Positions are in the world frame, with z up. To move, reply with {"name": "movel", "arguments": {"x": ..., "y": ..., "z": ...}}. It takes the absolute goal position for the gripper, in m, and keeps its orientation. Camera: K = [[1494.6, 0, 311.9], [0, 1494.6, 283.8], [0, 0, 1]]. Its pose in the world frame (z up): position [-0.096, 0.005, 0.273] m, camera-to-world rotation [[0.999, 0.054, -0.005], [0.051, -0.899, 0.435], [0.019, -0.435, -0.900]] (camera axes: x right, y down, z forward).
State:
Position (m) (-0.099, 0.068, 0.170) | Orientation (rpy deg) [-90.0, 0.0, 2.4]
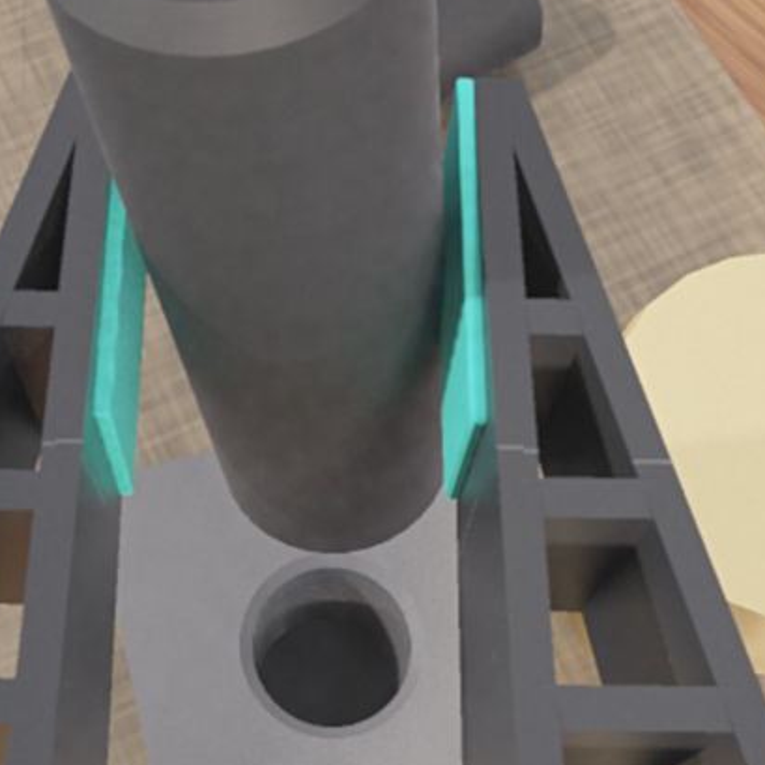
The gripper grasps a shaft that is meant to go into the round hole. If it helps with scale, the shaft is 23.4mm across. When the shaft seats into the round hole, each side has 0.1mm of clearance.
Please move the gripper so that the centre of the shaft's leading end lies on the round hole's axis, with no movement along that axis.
{"name": "movel", "arguments": {"x": -0.097, "y": 0.065, "z": 0.170}}
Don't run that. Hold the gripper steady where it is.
{"name": "movel", "arguments": {"x": -0.099, "y": 0.068, "z": 0.170}}
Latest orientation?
[-90.0, 0.0, 2.4]
